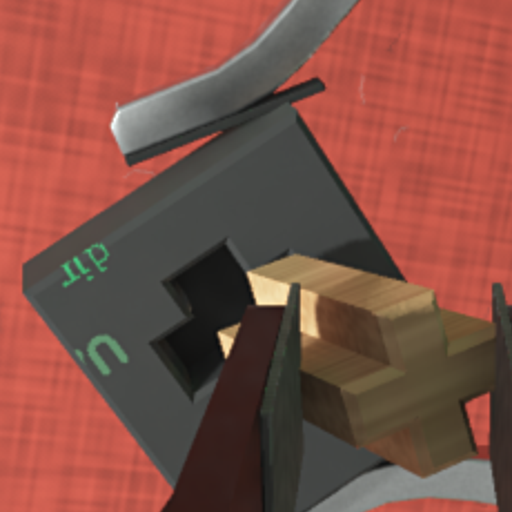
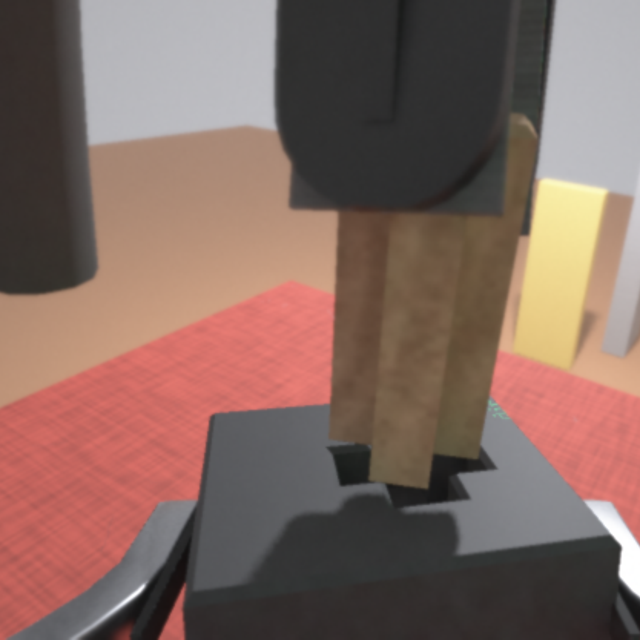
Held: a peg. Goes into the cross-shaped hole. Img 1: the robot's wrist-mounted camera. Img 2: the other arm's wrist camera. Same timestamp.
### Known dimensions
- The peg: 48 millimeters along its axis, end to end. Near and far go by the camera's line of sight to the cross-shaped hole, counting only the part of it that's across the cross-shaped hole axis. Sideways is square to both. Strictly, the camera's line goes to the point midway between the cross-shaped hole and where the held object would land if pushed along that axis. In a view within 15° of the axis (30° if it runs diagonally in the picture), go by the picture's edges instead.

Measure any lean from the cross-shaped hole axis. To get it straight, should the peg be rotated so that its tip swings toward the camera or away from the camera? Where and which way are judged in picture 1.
Toward the camera

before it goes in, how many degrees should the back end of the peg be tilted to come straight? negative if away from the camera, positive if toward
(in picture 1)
-3°

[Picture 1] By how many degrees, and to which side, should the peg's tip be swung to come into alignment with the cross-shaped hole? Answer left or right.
14 degrees, right

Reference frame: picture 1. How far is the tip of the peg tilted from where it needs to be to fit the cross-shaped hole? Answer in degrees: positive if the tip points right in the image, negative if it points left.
-14°

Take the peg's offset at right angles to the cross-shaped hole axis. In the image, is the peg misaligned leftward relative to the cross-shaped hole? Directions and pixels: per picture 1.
No

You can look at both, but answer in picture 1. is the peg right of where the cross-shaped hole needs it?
yes

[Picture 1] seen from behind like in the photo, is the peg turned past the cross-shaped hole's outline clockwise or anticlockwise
clockwise

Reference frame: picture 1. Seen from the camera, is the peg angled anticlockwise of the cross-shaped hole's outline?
No

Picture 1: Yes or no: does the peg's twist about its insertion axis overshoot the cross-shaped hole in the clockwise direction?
Yes

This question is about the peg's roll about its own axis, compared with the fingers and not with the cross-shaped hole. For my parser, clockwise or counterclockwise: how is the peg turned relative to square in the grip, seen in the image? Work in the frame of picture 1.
counterclockwise
